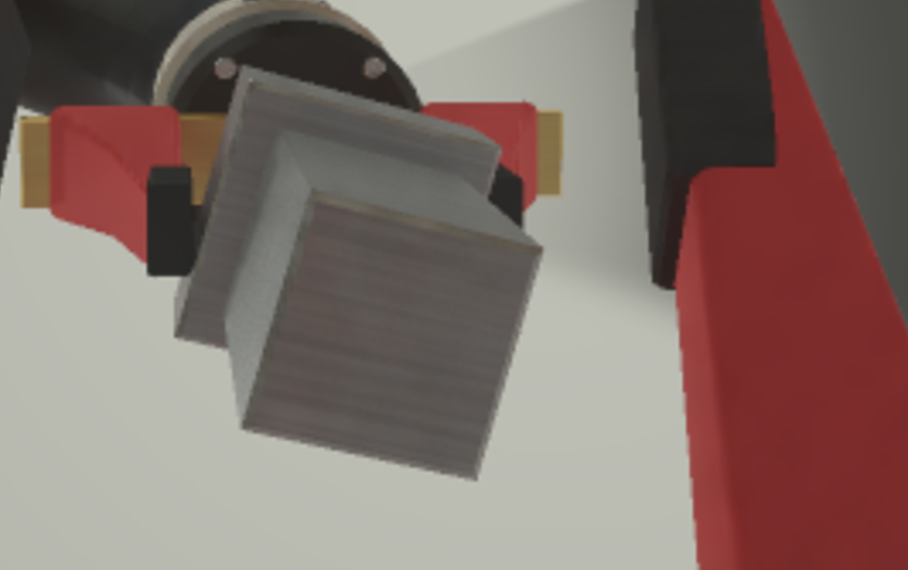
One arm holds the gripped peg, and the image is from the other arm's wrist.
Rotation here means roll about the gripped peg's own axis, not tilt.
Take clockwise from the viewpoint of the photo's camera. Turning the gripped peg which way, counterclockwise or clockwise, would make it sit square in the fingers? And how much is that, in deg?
15.8° counterclockwise
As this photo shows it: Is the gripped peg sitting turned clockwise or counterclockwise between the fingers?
Clockwise
